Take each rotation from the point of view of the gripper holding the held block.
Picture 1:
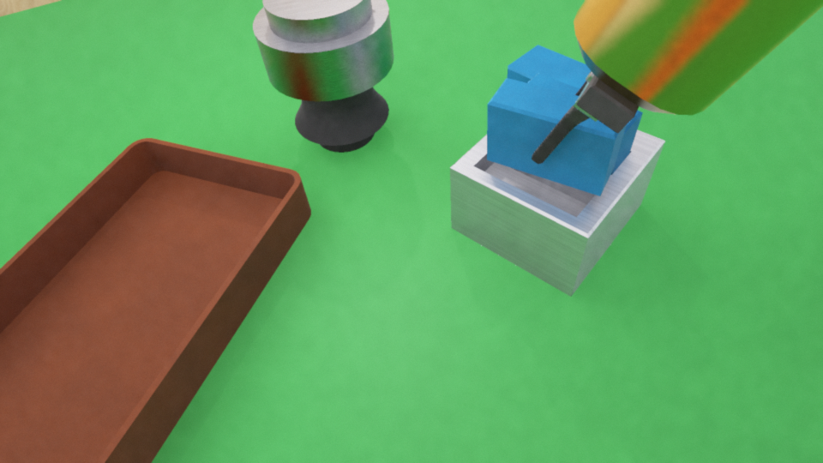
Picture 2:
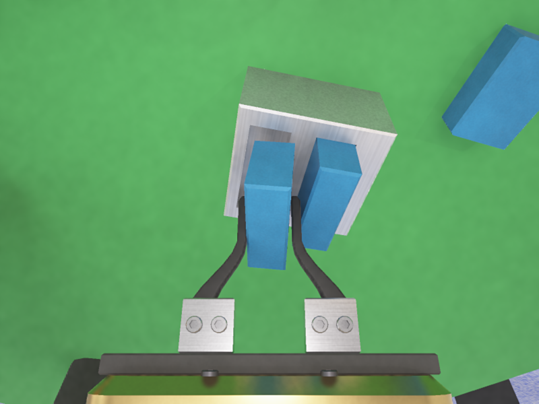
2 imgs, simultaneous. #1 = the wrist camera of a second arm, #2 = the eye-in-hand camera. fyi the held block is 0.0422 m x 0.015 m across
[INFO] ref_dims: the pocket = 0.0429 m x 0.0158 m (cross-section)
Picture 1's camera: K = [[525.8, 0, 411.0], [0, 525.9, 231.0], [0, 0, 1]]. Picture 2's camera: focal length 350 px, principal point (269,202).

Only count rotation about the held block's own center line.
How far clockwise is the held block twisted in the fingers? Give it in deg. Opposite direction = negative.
1

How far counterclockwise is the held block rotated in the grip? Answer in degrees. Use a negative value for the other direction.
-1
